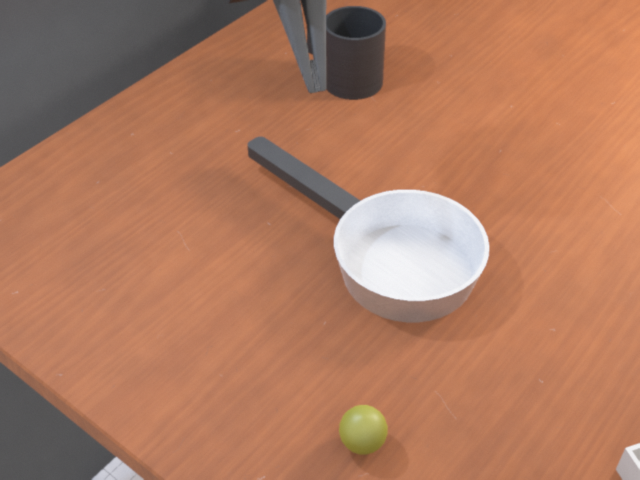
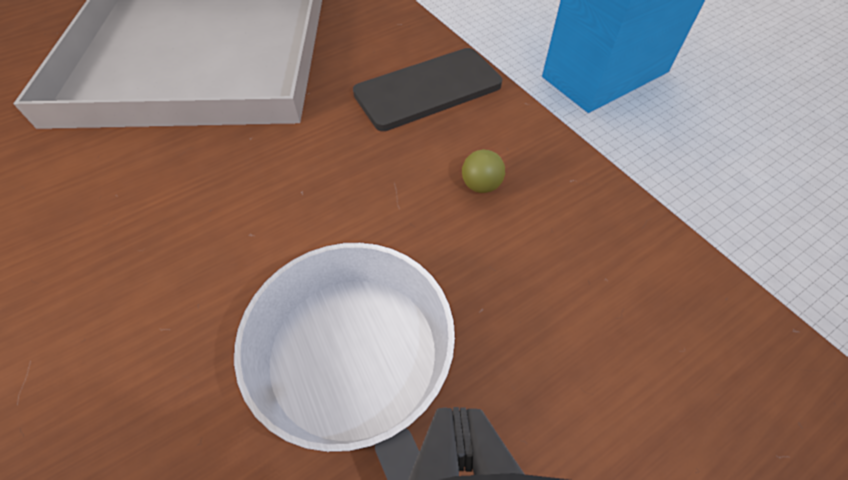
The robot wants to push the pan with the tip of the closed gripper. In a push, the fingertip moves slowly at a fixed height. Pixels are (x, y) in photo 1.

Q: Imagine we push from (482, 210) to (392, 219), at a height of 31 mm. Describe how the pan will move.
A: It slides, and turns counterclockwise by about 30° (seen from above).
